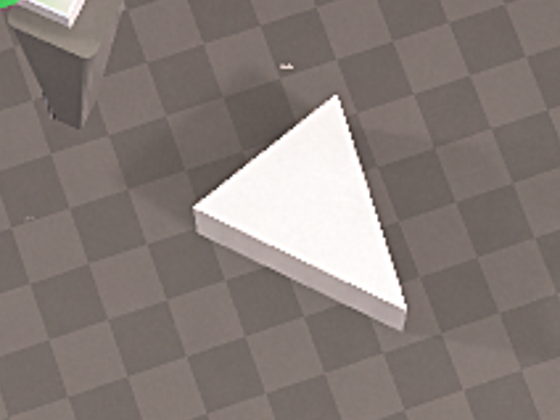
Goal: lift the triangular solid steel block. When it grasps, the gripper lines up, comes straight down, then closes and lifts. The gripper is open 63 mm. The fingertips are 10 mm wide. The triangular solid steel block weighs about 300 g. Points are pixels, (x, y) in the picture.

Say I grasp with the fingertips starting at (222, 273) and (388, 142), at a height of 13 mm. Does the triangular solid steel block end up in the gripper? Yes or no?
Yes
